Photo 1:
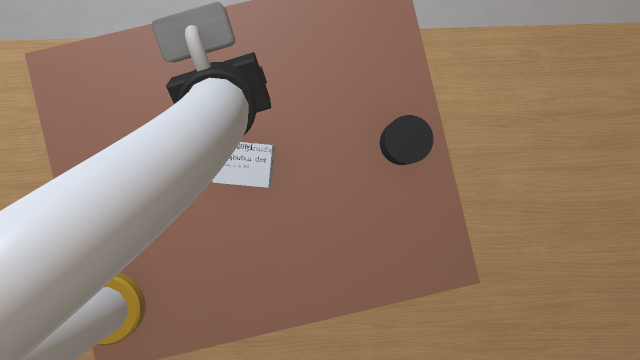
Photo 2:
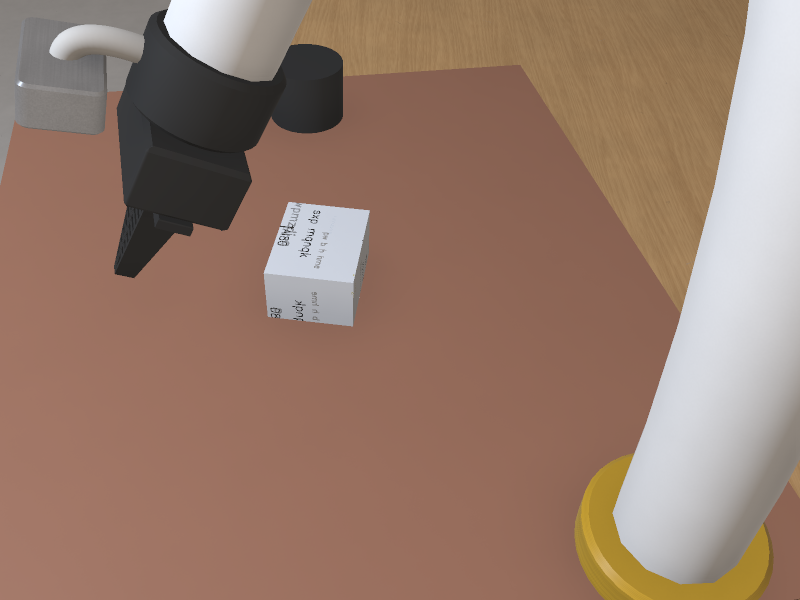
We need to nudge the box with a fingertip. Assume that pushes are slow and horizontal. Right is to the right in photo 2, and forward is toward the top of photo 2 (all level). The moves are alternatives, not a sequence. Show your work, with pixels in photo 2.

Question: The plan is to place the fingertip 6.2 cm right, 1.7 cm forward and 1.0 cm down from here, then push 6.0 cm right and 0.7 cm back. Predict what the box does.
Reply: Center of mass: [319, 262]
Path: [232, 268] to [327, 278]
Looking along the push, its line passes 0.9 cm right of the center of mass.
Pushing on the right turns it counterclockwise.
Answer: It slides, and turns counterclockwise by about 25° (seen from above).

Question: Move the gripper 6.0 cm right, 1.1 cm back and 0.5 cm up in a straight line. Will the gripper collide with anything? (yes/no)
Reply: Path of the gripper's tip: [124, 271] to [220, 281]
Height above the table: 2.4 cm to 2.9 cm
Nothing is in the way.
Answer: no
